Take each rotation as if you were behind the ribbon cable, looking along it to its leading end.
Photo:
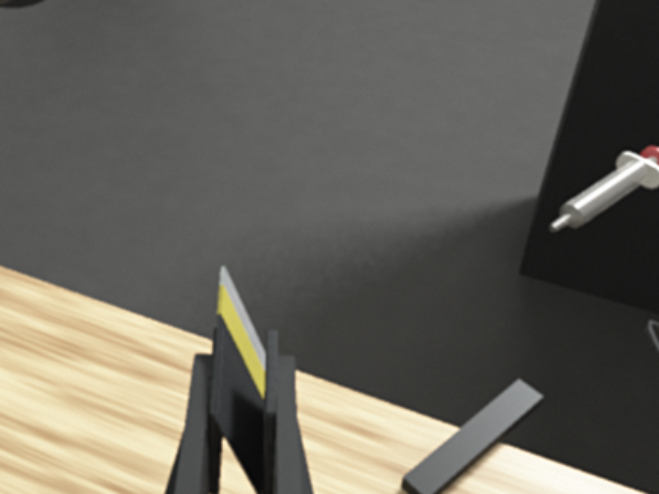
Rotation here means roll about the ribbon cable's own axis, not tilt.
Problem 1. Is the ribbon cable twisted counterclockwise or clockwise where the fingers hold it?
counterclockwise
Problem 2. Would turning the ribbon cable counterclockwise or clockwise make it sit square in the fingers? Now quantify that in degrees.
clockwise, 18.5 deg
